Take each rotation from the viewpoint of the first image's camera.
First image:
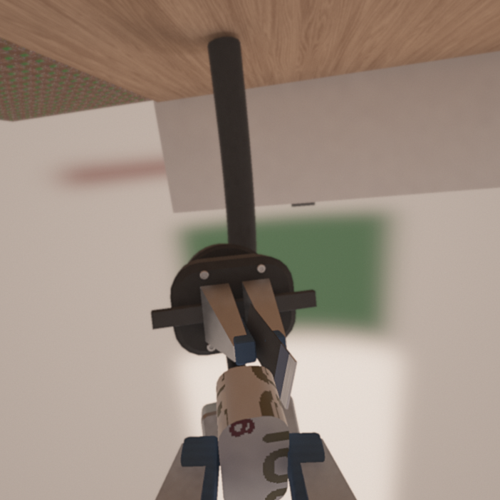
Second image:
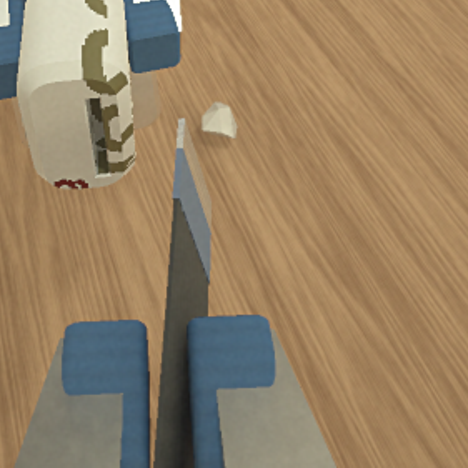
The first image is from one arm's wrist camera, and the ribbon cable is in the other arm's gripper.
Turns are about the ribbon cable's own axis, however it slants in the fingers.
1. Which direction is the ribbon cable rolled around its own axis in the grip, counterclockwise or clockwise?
clockwise
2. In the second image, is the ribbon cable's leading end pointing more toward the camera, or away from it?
away
